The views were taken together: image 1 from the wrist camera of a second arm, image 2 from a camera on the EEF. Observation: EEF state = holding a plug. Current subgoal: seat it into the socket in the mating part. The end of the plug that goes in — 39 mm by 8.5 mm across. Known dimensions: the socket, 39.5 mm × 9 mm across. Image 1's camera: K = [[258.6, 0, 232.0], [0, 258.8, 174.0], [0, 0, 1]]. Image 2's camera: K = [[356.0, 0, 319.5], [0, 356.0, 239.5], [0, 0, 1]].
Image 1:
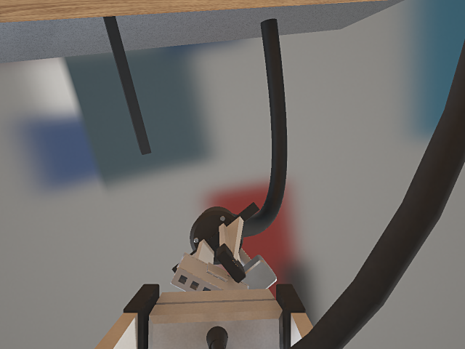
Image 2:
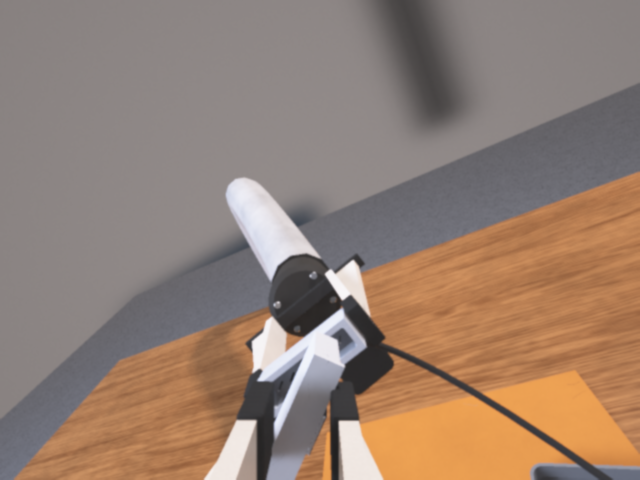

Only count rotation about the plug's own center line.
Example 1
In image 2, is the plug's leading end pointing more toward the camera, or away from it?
Away
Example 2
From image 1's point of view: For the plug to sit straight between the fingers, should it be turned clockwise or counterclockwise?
Clockwise
